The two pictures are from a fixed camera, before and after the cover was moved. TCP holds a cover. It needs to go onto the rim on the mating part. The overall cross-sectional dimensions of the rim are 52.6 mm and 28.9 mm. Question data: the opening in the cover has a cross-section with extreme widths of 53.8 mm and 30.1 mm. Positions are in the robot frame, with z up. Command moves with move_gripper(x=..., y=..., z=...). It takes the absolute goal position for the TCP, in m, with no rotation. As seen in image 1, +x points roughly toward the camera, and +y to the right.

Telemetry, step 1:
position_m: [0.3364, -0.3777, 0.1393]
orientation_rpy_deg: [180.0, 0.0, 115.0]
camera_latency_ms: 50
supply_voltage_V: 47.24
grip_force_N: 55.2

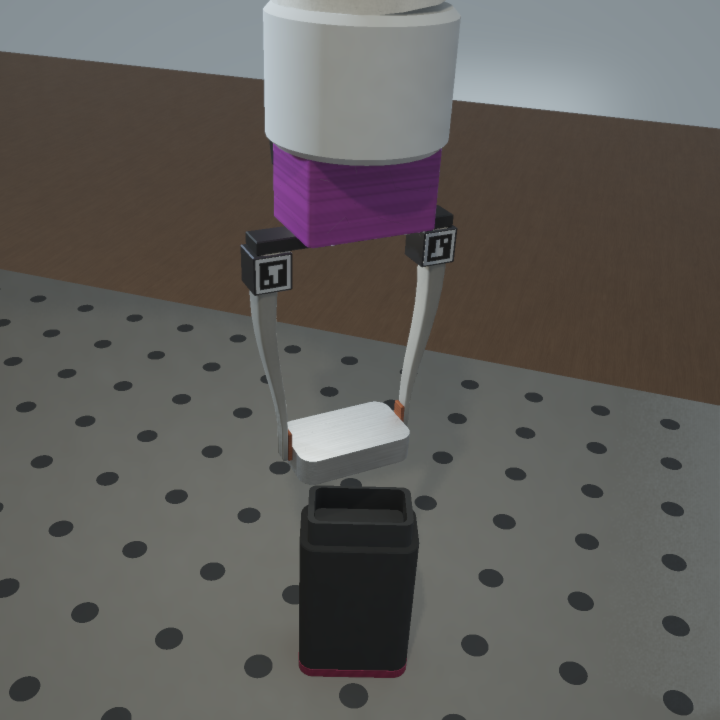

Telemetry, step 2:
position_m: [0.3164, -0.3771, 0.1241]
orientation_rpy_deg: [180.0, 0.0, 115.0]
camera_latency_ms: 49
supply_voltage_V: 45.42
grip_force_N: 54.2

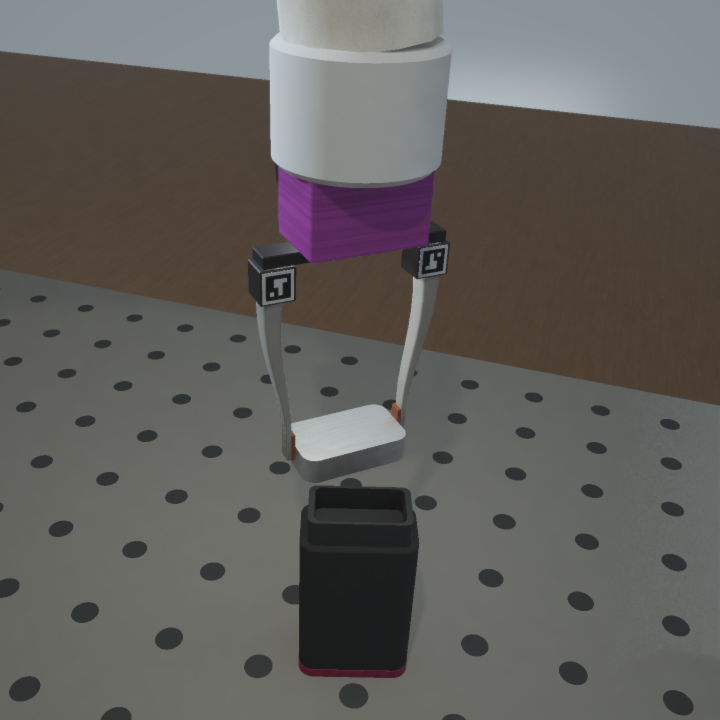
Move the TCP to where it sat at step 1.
move_gripper(x=0.3364, y=-0.3777, z=0.1393)
